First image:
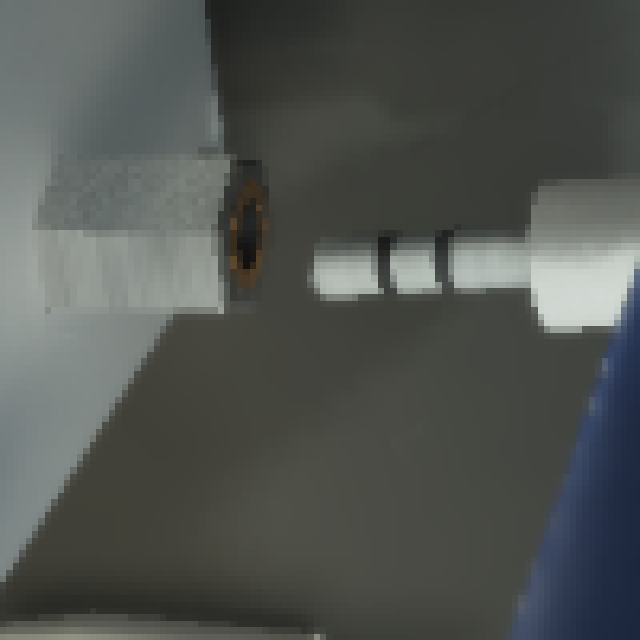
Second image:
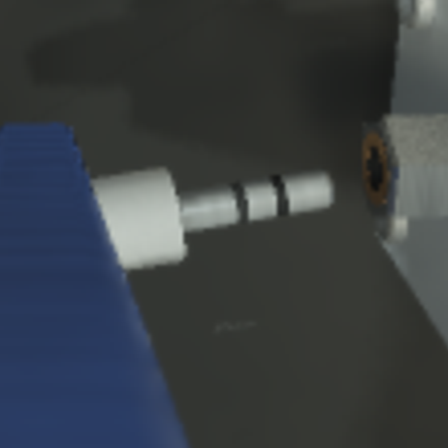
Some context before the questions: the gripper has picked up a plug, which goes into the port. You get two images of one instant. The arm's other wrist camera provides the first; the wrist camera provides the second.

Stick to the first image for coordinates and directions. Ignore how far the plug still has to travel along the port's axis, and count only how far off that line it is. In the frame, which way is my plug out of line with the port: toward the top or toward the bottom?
bottom
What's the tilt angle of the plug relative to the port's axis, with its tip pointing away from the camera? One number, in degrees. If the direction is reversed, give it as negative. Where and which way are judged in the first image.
+6
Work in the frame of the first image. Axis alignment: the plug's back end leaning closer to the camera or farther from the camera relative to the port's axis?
closer
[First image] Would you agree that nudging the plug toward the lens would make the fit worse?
Yes
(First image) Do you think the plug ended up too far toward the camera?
Yes
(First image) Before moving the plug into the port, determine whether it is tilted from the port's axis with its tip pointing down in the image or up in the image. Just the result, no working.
down
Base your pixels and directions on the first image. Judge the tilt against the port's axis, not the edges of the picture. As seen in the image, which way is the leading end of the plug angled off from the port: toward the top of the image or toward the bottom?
bottom
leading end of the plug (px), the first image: (317, 267)
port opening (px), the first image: (248, 234)
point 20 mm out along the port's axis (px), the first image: (578, 241)
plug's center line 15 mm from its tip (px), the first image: (566, 254)
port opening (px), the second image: (374, 168)
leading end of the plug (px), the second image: (329, 187)
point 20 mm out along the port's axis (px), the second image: (154, 175)
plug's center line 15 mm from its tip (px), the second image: (161, 215)
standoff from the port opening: 5.1 mm
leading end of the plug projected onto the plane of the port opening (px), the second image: (387, 185)
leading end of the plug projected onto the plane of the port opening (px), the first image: (231, 265)
